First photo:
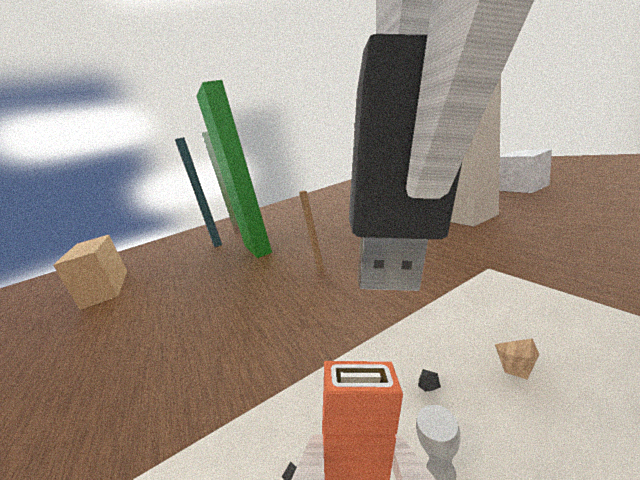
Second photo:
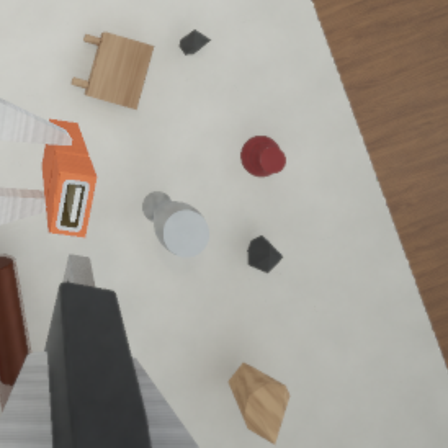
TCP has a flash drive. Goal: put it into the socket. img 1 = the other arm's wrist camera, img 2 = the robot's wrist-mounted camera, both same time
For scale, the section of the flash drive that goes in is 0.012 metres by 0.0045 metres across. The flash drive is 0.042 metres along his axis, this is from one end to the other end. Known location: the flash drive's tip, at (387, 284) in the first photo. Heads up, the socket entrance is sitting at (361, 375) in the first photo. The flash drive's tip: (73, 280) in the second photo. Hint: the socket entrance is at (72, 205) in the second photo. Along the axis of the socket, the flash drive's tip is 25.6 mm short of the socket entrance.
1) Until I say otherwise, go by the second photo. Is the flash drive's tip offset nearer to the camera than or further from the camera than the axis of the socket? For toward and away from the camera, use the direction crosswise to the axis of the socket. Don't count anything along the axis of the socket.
further
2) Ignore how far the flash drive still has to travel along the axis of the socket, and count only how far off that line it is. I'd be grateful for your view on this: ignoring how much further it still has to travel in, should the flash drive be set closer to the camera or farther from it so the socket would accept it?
closer
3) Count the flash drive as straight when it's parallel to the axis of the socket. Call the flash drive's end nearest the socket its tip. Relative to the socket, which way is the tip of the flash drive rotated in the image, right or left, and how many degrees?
Right, 2 degrees
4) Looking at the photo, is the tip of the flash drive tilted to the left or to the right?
To the right.
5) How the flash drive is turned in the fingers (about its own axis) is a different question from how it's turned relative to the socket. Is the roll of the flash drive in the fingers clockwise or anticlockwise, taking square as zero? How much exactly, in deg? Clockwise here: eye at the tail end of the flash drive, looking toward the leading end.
8 degrees clockwise
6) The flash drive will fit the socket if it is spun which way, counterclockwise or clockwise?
counterclockwise
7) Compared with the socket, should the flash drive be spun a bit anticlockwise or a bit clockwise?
anticlockwise
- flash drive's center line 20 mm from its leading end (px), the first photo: (399, 187)
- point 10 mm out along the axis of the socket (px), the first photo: (364, 340)
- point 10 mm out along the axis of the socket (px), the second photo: (77, 226)
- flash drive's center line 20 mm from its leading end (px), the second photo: (83, 359)
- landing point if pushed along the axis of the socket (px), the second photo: (63, 216)
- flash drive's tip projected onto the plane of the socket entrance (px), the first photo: (376, 381)
